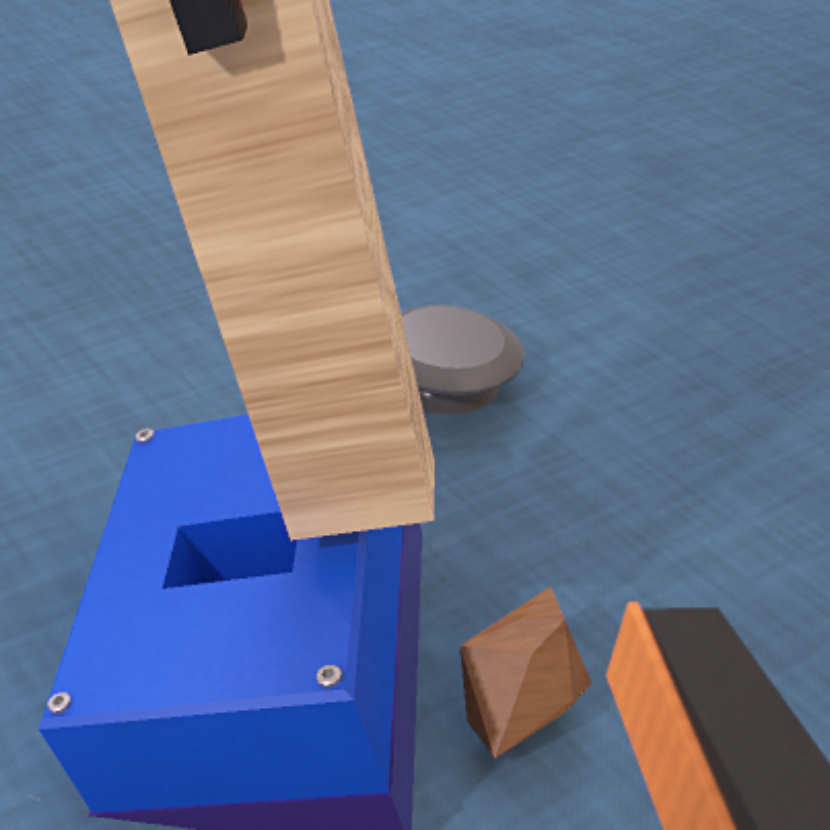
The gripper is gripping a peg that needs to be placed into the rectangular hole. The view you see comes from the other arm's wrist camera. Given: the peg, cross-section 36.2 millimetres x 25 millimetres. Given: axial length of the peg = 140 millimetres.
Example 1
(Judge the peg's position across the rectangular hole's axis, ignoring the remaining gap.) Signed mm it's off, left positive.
-36.7 mm

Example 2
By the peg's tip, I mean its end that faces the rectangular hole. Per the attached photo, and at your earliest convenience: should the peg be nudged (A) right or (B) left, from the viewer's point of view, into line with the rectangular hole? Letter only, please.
B

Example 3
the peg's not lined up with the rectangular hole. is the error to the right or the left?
to the right

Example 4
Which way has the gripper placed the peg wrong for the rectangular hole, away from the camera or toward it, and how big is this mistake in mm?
Toward the camera, 11.3 mm.

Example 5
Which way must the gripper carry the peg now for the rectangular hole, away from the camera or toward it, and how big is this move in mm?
Away from the camera, 11.3 mm.

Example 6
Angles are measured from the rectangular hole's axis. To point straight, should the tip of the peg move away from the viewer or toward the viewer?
away

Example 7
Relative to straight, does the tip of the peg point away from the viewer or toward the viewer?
toward

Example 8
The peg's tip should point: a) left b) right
b

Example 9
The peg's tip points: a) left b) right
a
